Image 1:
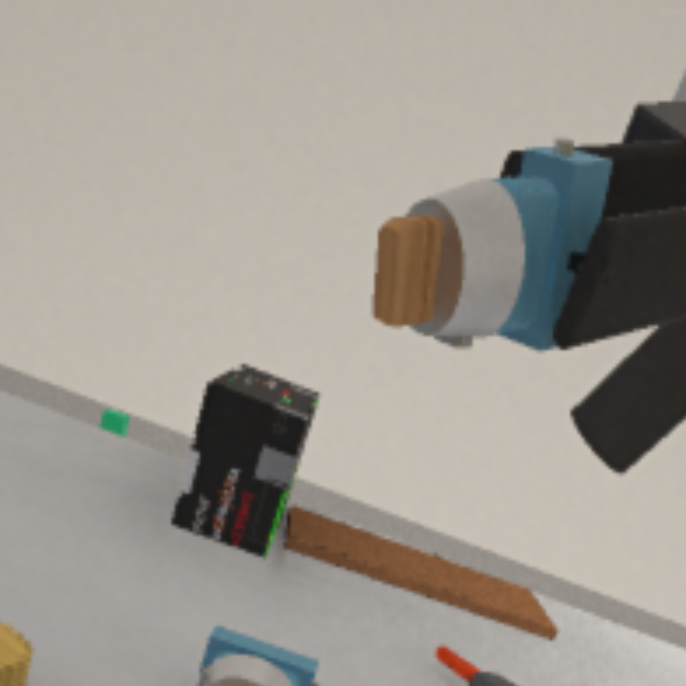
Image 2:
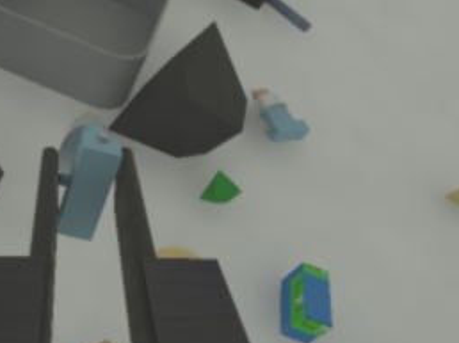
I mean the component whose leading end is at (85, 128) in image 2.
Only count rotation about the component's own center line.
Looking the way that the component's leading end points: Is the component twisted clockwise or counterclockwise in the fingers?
Clockwise
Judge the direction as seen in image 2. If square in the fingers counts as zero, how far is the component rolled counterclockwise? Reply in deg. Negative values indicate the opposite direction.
-15
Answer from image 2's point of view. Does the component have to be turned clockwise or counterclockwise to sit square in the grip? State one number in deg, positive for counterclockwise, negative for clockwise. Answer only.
+15
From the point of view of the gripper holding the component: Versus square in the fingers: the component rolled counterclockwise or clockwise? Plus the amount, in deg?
Clockwise, 15 degrees
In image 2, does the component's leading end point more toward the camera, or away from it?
Away
